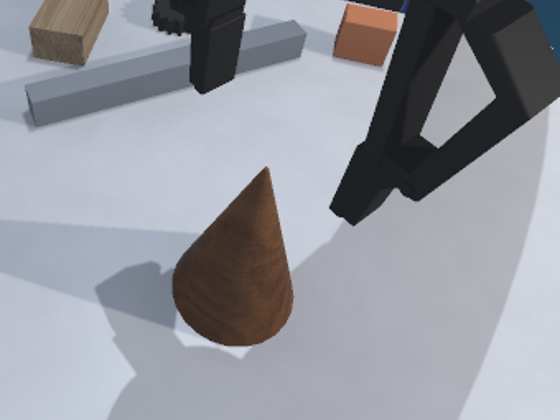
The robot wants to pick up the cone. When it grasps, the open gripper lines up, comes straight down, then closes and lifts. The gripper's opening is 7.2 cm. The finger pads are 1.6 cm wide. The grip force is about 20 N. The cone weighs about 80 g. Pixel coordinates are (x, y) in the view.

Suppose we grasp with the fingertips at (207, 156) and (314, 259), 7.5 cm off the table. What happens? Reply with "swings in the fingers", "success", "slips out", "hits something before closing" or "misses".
success
